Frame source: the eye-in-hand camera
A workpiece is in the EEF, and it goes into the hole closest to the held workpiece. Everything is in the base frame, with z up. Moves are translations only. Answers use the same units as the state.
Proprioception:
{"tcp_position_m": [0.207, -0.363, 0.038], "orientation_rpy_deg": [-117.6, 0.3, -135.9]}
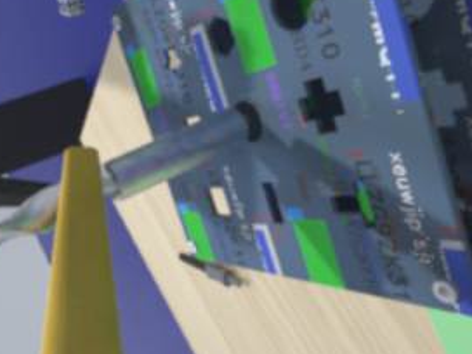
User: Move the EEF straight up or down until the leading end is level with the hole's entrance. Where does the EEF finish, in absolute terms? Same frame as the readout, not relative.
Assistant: [0.207, -0.363, 0.036]
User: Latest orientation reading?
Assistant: [-117.6, 0.3, -135.9]
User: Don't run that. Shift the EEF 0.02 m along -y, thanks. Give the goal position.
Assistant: [0.207, -0.383, 0.038]
